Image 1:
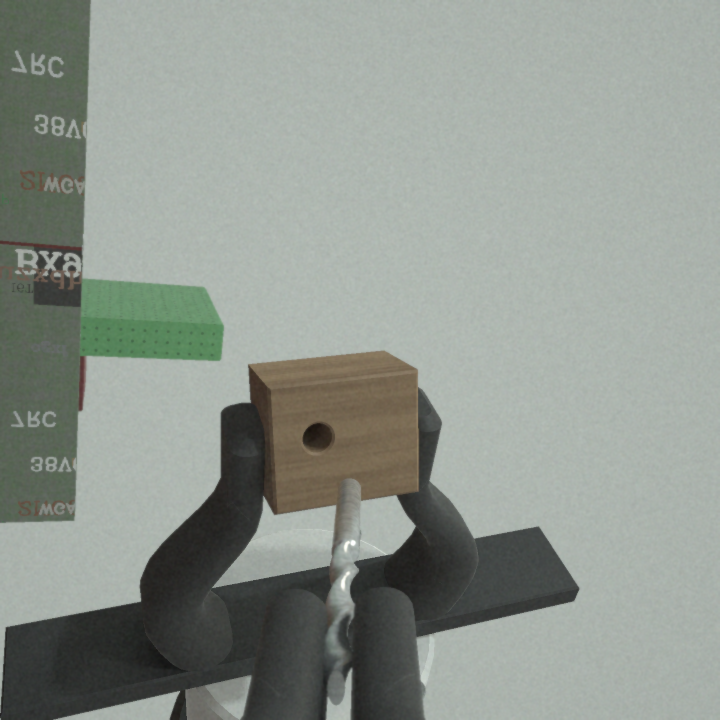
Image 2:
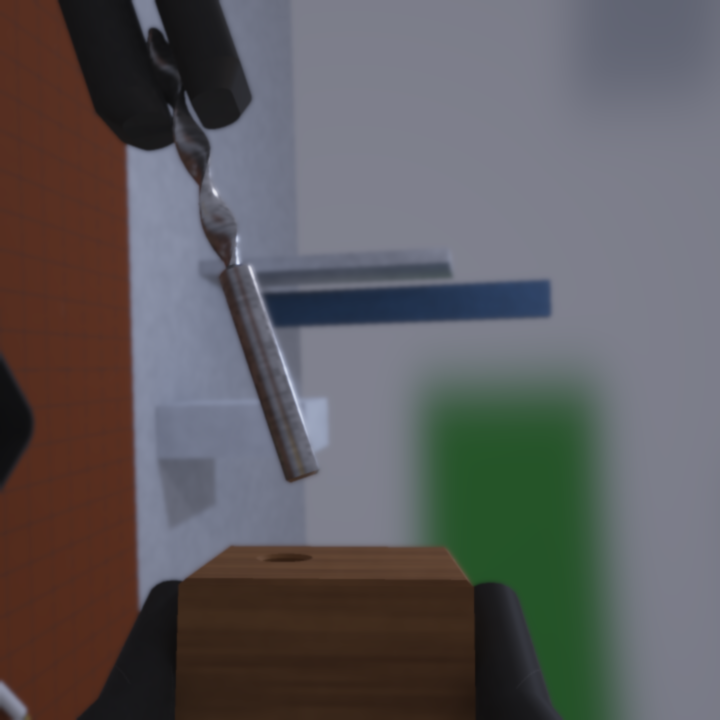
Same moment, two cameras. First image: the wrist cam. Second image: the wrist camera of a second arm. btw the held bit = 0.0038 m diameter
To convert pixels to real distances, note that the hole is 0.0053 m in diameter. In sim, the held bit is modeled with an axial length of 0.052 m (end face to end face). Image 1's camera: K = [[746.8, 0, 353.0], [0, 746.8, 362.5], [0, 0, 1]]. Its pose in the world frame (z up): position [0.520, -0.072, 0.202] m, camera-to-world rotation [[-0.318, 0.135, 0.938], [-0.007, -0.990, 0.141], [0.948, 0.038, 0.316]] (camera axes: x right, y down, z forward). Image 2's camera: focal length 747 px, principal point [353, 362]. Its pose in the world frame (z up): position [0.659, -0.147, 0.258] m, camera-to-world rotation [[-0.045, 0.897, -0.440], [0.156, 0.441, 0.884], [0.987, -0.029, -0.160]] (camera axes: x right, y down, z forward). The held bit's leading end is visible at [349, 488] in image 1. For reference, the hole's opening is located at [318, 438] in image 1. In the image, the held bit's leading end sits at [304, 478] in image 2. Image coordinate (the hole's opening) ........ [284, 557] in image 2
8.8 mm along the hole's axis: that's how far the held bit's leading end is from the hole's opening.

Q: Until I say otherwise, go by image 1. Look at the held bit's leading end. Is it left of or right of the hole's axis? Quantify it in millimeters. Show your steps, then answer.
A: Leading end at [349, 488], hole at [318, 438]
Gap along the axis ≈ 8.8 mm
Pushed straight in, it lands at [333, 469]
Its miss has a component of 15.6 px right
Scale that way ≈ 5.62 px/mm
Offset = 15.6 / 5.62 = 2.8 mm
=> Right, 2.8 mm
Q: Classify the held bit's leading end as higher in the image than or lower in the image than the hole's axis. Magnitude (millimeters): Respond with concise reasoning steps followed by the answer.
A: Leading end at [349, 488], hole at [318, 438]
Gap along the axis ≈ 8.8 mm
Pushed straight in, it lands at [333, 469]
Its miss has a component of 32.9 px down in the image
Scale that way ≈ 5.5 px/mm
Offset = 32.9 / 5.5 = 6.0 mm
=> Lower, 6.0 mm
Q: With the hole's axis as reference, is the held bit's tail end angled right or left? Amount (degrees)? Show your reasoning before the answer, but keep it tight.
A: Leading end at [349, 488]
50 mm back along its center line: [337, 677]
If it were straight, that would be at [503, 672]
The difference has a component of 158.9 px left
At about 9.53 px/mm, that's 158.9 / 9.53 = 16.7 mm
Its tail end leans asin(16.7 / 50) = 20° that way, so its leading end points right
=> Left, 20°
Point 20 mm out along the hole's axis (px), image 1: [355, 480]
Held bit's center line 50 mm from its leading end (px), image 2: [160, 49]
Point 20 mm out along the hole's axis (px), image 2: [286, 374]
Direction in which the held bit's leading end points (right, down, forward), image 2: [0.33, 0.93, -0.14]
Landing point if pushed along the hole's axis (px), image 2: [303, 567]
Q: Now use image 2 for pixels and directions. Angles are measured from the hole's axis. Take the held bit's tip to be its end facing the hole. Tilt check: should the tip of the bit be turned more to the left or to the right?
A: left
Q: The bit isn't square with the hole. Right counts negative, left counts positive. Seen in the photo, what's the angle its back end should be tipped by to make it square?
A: -19°
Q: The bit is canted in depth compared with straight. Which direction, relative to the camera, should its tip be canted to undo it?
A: Away from the camera
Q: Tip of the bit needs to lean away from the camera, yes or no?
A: Yes
